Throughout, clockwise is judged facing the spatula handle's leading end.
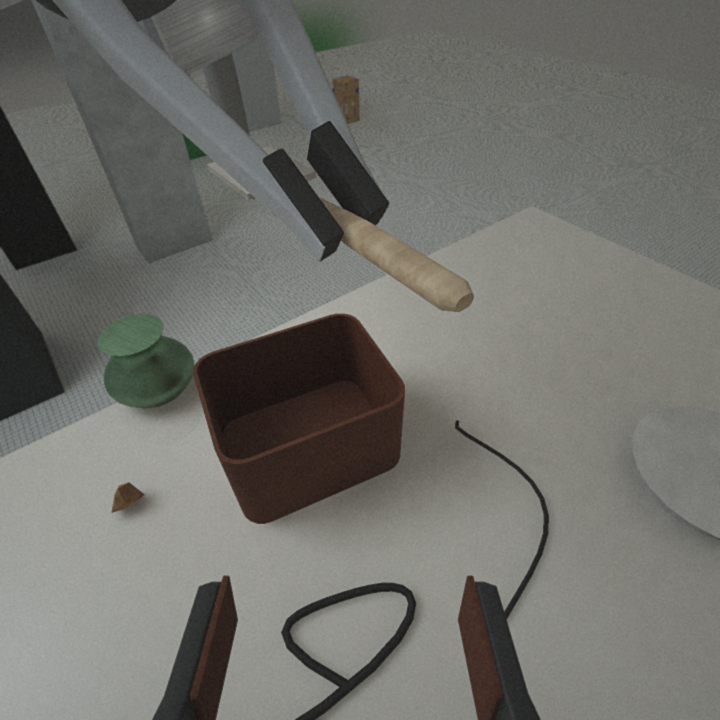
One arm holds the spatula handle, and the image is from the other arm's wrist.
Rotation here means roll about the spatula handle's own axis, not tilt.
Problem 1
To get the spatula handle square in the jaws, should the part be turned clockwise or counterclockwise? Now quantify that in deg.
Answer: 12° counterclockwise
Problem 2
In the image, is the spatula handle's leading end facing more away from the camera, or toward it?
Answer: Toward
